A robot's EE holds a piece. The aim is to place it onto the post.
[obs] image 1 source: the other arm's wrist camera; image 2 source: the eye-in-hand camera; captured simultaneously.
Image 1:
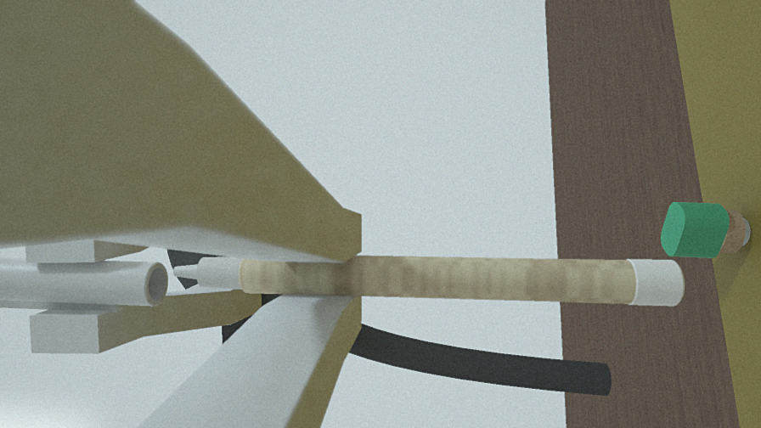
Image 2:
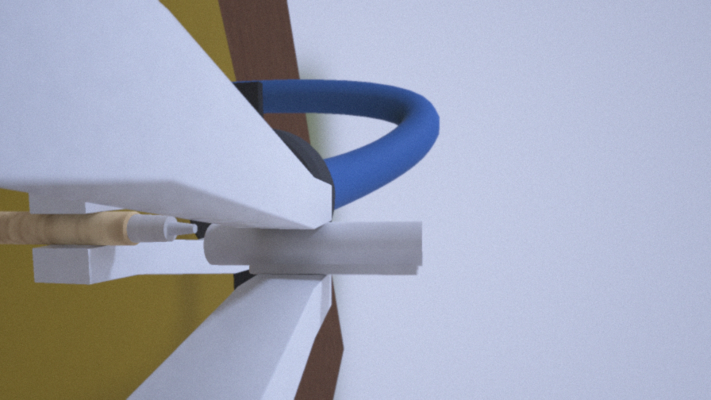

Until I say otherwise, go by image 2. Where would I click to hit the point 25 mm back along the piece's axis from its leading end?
x=301, y=243
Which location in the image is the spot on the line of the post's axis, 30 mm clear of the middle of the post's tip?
x=297, y=229
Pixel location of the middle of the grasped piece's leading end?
x=212, y=244
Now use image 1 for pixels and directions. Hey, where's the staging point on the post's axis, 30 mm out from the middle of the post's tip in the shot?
x=68, y=268
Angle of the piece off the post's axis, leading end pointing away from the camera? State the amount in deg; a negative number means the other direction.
1
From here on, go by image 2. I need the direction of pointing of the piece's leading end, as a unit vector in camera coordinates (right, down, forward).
[-0.99, 0.02, 0.16]
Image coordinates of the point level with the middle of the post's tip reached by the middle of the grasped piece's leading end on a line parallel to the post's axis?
x=190, y=243
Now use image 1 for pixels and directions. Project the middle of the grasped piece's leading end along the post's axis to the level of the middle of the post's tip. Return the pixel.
x=181, y=284
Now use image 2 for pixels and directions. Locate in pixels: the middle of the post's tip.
x=195, y=228
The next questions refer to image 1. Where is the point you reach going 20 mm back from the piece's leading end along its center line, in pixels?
x=86, y=281
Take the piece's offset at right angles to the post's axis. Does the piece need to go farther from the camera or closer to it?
Closer to the camera, by 3 mm.
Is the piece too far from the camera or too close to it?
Too far from the camera, by 3 mm.
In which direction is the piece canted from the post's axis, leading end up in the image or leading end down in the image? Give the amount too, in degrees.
0°
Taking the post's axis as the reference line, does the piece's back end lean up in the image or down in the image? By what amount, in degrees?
0°
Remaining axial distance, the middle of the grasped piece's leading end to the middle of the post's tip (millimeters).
7 mm
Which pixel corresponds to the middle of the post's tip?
x=175, y=271
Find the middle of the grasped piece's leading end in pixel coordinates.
x=157, y=283
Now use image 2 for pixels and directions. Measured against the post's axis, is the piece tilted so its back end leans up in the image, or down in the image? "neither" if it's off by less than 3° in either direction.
neither
